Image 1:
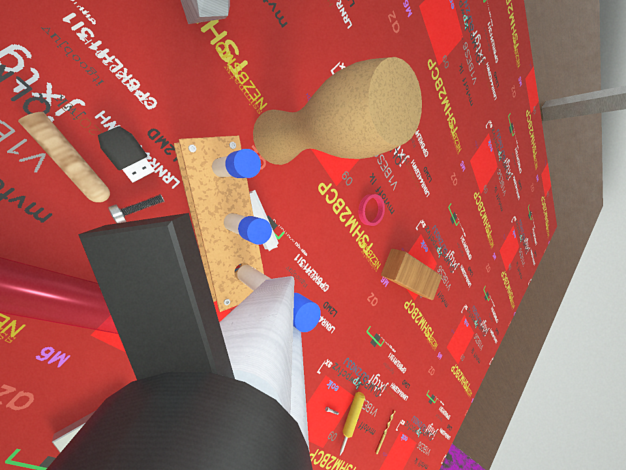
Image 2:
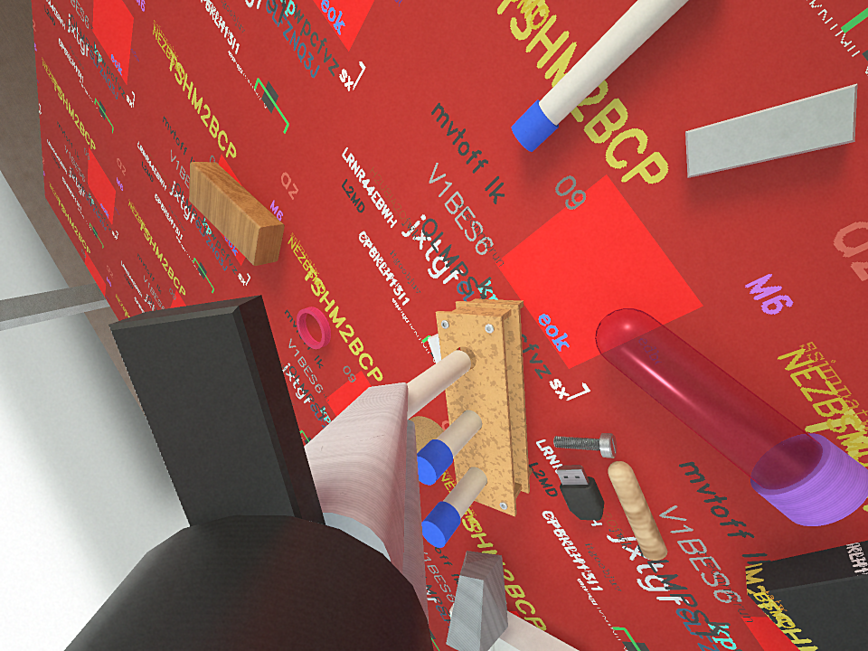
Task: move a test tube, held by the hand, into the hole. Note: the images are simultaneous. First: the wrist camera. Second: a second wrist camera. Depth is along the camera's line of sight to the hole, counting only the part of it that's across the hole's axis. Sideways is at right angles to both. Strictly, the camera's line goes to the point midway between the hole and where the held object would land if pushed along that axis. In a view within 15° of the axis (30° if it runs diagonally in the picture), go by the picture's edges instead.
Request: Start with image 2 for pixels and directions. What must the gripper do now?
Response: It's lined up and straight, so guide it straight in.
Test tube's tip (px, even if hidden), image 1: [245, 272]
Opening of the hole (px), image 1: [243, 271]
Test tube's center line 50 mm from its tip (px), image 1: [281, 298]
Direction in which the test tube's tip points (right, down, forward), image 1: [-0.57, -0.15, 0.81]
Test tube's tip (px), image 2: [461, 360]
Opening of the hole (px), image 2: [465, 358]
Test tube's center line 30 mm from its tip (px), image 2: [423, 389]
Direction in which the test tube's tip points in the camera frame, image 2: [0.57, -0.31, 0.76]
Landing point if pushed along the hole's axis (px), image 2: [464, 358]
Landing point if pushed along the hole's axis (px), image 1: [243, 271]
